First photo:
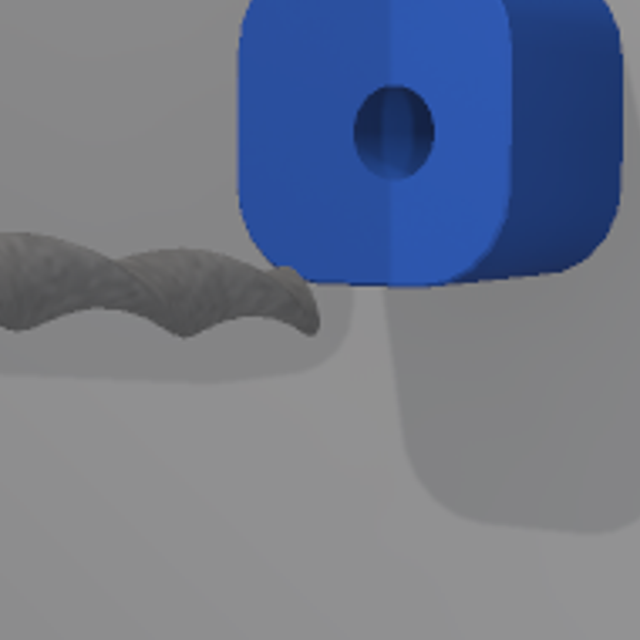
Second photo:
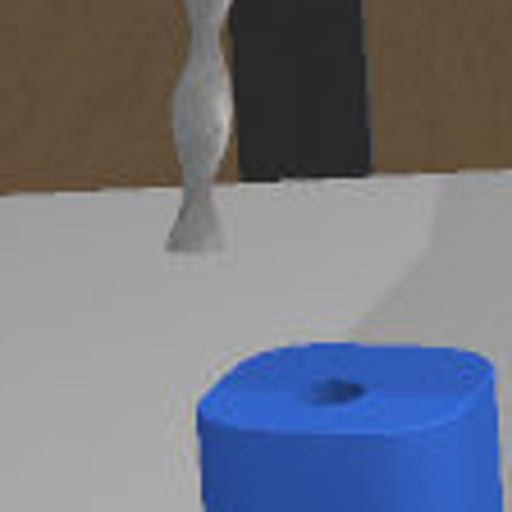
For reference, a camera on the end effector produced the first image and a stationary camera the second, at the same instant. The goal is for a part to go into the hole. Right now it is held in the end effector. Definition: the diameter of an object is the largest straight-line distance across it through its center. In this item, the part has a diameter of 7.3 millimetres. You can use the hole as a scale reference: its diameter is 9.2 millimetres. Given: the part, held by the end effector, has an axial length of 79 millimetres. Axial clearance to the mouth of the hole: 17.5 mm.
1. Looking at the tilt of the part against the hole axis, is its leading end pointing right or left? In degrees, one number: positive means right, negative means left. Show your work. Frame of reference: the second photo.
Leading end at (194, 249)
20 mm back along its center line: (202, 84)
If it were straight, that would be at (183, 85)
The difference has a component of 19.5 px right
At about 8.48 px/mm, that's 19.5 / 8.48 = 2.3 mm
Its rear end leans asin(2.3 / 20) = 7° that way, so its leading end points left
Answer: -7

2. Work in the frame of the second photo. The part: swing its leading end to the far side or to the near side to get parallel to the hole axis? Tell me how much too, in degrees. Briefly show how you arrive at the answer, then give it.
If it were straight, the part would be seen about 74° from end-on
It's seen about 75° from end-on
Its rear end leans 75 - 74 = 1° to the far side, so its leading end points to the near side
Answer: 1° to the far side

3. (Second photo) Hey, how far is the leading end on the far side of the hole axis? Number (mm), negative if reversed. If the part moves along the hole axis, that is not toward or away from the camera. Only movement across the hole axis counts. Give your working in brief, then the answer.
The second photo: leading end at (194, 249), hole at (326, 393)
The first photo: leading end at (297, 300), hole at (393, 132)
Let g be the gap along the axis, d the offset away from the second photo's camera, and s the offset to the right in the second photo
s ≈ -14.4 mm
In the second photo it looks 17.8 mm out along the axis: 0.95 g + 0.31 d + 0.01 s = 17.8
In the first photo it looks 8.1 mm out along the axis: 0.54 g + 0.79 d + 0.31 s = 8.1
Solving: g = 17.6 mm, d = 3.9 mm
Answer: 3.9

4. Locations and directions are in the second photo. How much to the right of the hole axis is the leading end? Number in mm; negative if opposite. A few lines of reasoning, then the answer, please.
Leading end at (194, 249), hole at (326, 393)
Gap along the axis ≈ 17.5 mm
Pushed straight in, it lands at (204, 391)
Its miss has a component of 121.5 px left
Scale that way ≈ 8.41 px/mm
Offset = 121.5 / 8.41 = 14.4 mm
Answer: -14.4
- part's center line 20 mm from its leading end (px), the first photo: (141, 290)
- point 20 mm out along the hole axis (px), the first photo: (270, 130)
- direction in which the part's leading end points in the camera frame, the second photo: [-0.06, 0.99, 0.10]
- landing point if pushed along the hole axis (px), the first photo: (404, 289)
